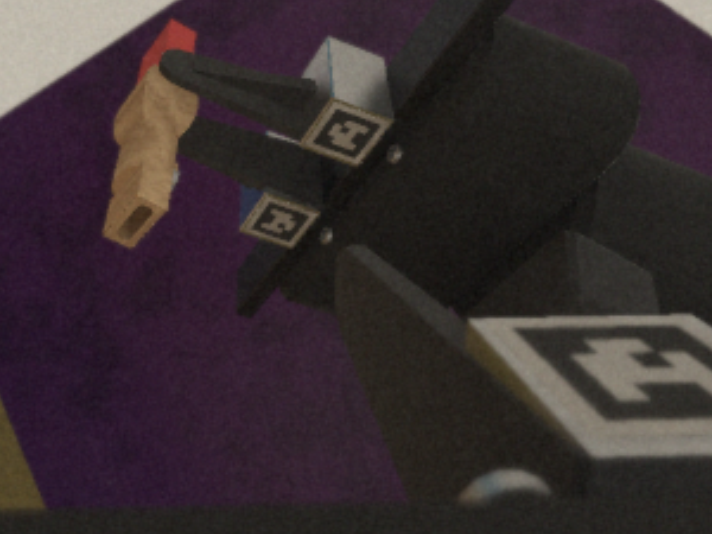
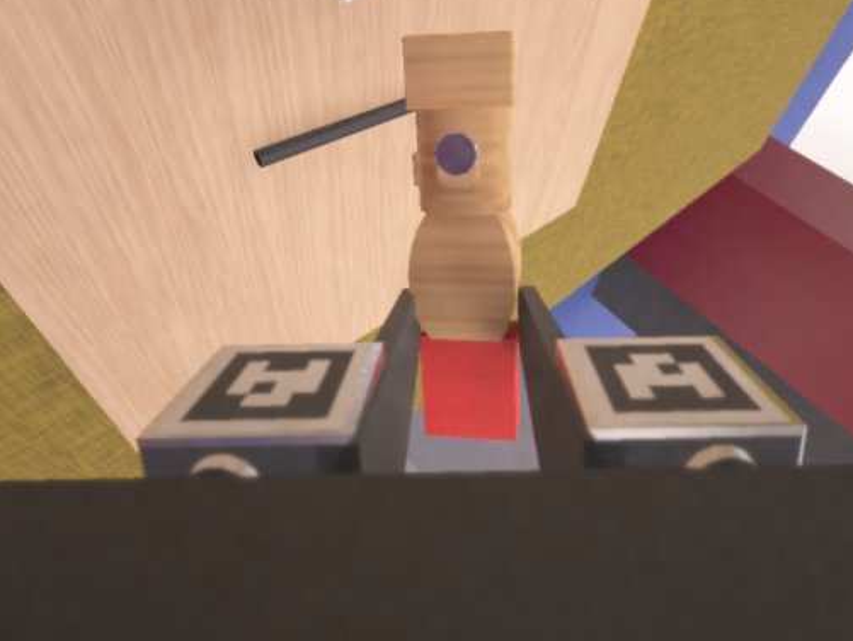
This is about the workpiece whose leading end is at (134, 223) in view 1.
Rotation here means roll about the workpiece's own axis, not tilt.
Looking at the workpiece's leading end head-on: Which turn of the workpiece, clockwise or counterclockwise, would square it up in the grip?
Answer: counterclockwise
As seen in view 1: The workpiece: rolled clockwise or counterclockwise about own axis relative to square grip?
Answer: clockwise
